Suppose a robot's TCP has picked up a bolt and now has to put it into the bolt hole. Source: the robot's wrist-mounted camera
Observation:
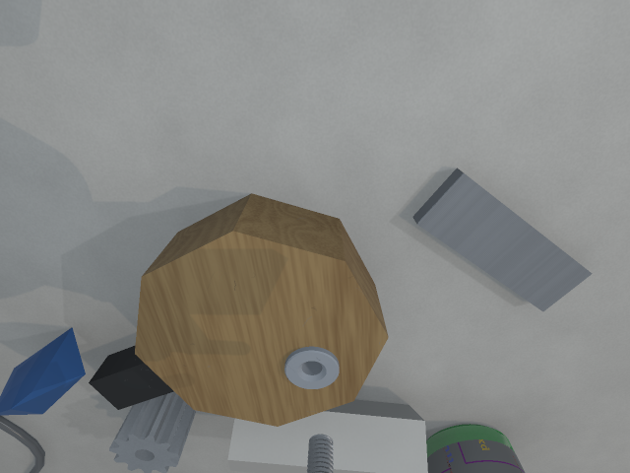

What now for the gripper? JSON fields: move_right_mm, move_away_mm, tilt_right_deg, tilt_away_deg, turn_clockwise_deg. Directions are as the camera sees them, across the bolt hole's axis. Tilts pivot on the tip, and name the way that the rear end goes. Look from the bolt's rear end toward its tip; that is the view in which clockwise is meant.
{"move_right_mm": -2.6, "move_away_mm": 6.2, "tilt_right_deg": 2, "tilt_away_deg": 0, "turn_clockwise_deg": 0}

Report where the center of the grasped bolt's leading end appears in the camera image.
(321, 441)

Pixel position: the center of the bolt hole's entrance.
(311, 371)

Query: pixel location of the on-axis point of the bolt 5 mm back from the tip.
(320, 463)

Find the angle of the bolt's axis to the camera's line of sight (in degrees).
58°

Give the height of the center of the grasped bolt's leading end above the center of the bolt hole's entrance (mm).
26 mm

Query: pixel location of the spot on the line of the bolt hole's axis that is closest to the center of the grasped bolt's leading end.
(310, 456)

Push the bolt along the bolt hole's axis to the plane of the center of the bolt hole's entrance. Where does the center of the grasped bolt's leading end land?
(320, 357)

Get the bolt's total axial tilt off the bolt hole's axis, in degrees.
2°

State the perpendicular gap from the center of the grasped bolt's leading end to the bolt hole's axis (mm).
7 mm
